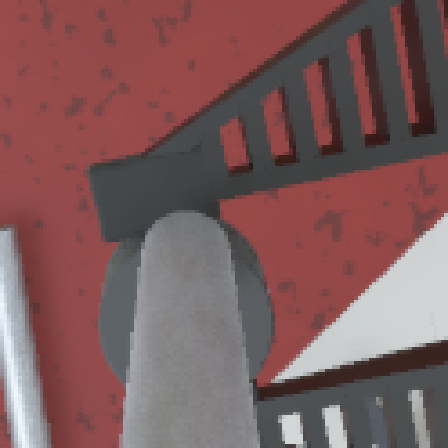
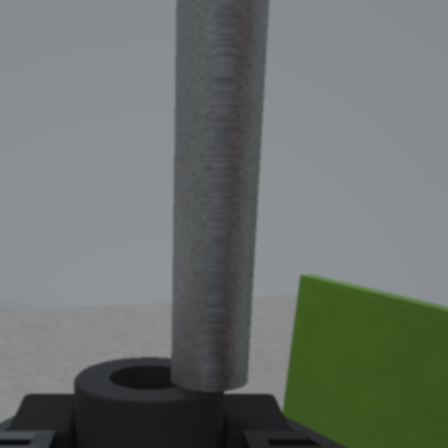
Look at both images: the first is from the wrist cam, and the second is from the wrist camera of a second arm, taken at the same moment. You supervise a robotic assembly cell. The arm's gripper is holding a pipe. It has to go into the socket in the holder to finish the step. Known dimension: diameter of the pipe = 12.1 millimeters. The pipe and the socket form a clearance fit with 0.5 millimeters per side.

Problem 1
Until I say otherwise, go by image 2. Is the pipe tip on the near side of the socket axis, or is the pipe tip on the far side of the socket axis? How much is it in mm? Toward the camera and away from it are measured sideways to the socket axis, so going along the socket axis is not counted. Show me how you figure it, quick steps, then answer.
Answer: Image 2: tip at [209, 379], socket at [149, 376]
Image 1: tip at [186, 255], socket at [186, 326]
Let g be the gap along the axis, d the offset away from image 2's camera, and s the offset to the right in image 2
s ≈ 9.6 mm
In image 2 it looks -0.4 mm out along the axis: 0.95 g + 0.3 d - 0.01 s = -0.4
In image 1 it looks 0.4 mm across the axis (right is positive): -0.99 d - 0.12 s = 0.4
Solving: g = 0.2 mm, d = -1.6 mm
So: Near side, 1.6 mm

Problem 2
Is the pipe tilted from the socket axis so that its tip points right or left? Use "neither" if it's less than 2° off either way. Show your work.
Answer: Tip at [209, 379]
50 mm back along its center line: [221, 18]
If it were straight, that would be at [221, 17]
The difference has a component of 0.4 px right
At about 7.62 px/mm, that's 0.4 / 7.62 = 0.1 mm
Its tail end leans asin(0.1 / 50) = 0° that way
So: neither

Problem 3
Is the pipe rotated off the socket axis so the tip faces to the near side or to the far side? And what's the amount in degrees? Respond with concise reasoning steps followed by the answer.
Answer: Tip at [209, 379]
50 mm back along its center line: [221, 18]
If it were straight, that would be at [221, 17]
The difference has a component of 0.6 px to the far side
At about 1.83 px/mm, that's 0.6 / 1.83 = 0.3 mm
Its tail end leans asin(0.3 / 50) = 0° that way
So: 0°

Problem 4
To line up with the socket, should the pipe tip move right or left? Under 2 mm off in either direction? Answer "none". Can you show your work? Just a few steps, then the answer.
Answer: Tip at [209, 379], socket at [149, 376]
Gap along the axis ≈ 0.2 mm
Pushed straight in, it lands at [209, 380]
Its miss has a component of 59.8 px right
Scale that way ≈ 6.23 px/mm
Offset = 59.8 / 6.23 = 9.6 mm
So: Left
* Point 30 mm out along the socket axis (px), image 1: [189, 383]
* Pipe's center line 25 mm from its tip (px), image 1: [186, 295]
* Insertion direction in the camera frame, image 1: [-0.03, -0.37, 0.93]
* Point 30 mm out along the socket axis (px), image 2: [149, 180]
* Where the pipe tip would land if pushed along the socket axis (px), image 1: [186, 255]
